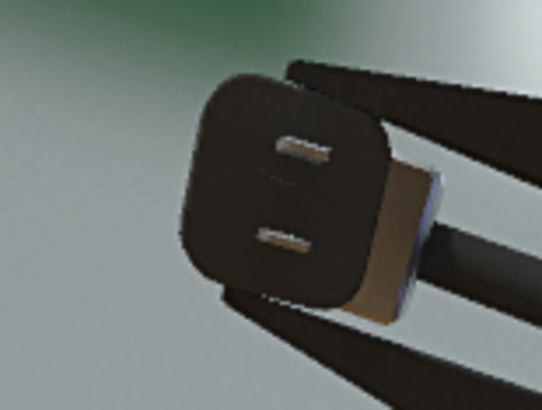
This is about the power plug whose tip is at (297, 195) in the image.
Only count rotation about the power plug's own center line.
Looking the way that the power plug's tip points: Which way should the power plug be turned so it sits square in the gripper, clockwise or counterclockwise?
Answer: counterclockwise

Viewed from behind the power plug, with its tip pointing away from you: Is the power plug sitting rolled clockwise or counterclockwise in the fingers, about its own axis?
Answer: clockwise
